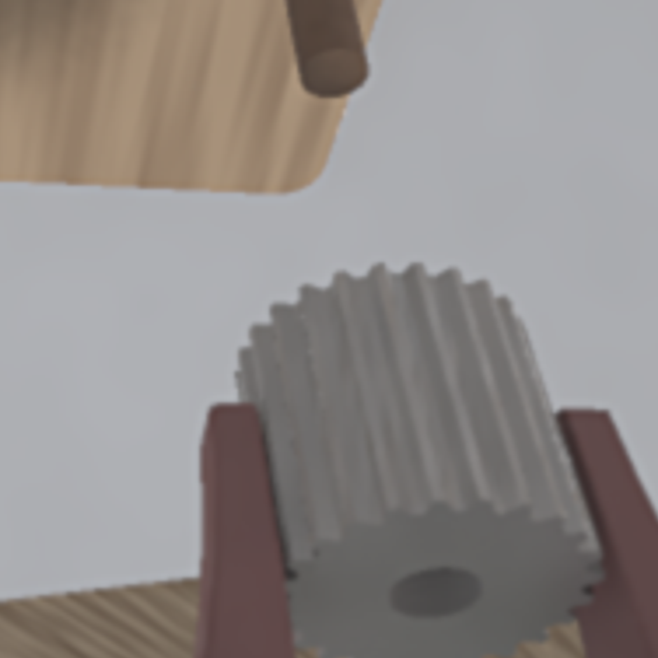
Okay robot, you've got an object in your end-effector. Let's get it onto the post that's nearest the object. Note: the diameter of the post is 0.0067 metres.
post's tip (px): (334, 74)
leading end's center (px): (378, 359)
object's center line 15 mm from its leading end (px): (415, 509)
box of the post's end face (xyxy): [299, 49, 369, 98]
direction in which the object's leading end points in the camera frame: [-0.01, -0.68, 0.74]
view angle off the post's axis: 46°
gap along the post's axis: 30.6 mm
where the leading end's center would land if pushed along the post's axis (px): (326, 99)
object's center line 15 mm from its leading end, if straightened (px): (410, 518)

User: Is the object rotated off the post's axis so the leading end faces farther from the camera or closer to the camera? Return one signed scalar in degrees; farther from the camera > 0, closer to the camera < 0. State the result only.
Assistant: 4

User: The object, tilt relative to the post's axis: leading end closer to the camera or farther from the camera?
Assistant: farther

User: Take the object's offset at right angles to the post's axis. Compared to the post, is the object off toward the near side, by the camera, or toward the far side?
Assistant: Toward the far side, 3.4 mm.

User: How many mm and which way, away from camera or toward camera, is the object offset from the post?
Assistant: 3.4 mm away from the camera.

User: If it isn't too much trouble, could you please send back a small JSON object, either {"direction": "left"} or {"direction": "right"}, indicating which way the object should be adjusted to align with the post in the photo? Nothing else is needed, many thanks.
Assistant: {"direction": "right"}

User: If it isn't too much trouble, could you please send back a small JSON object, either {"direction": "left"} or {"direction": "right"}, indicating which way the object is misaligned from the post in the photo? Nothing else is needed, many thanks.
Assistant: {"direction": "left"}
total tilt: 5°
